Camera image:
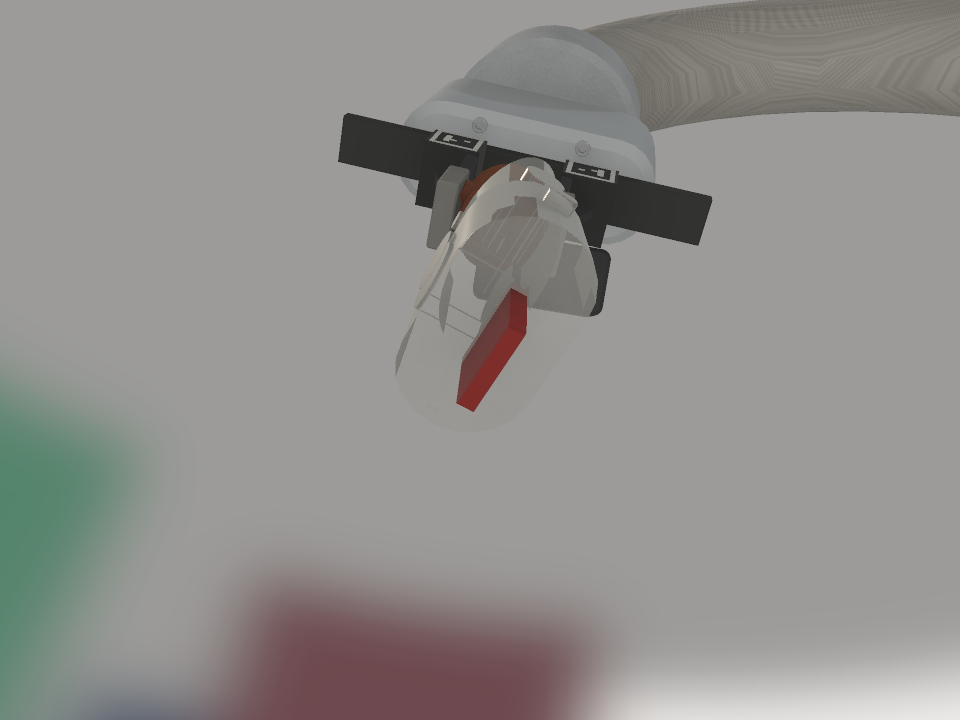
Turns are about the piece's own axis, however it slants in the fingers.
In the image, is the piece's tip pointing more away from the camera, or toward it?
toward

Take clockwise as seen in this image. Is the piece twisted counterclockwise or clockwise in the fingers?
clockwise
